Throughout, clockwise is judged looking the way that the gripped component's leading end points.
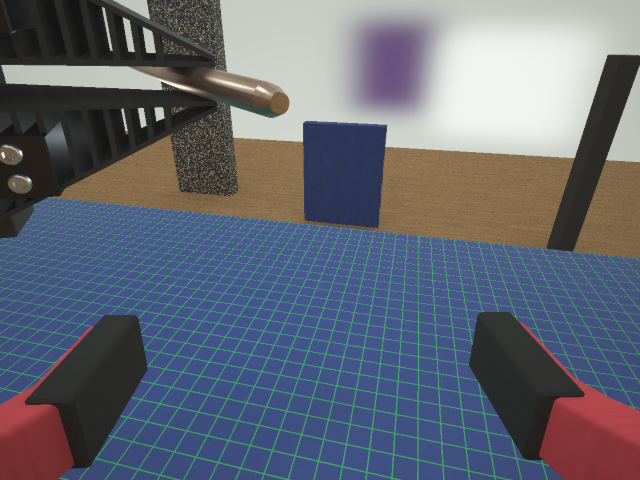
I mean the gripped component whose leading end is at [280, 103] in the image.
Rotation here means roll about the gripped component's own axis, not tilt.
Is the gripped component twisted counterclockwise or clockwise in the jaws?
Counterclockwise
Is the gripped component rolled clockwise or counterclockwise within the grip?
Counterclockwise
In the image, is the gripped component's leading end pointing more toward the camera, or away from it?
Toward
